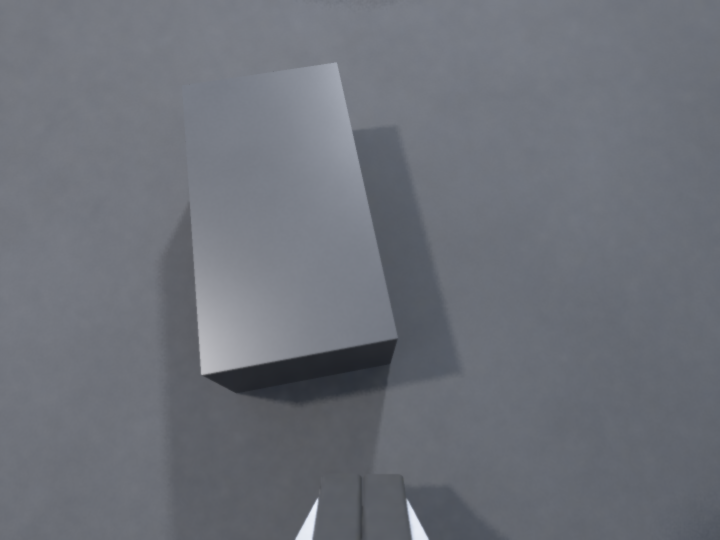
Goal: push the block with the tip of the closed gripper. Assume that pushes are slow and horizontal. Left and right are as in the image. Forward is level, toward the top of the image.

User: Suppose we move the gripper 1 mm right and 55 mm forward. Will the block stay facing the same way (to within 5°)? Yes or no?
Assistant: No

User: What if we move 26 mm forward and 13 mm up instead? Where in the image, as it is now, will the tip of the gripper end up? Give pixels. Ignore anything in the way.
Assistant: [362, 374]
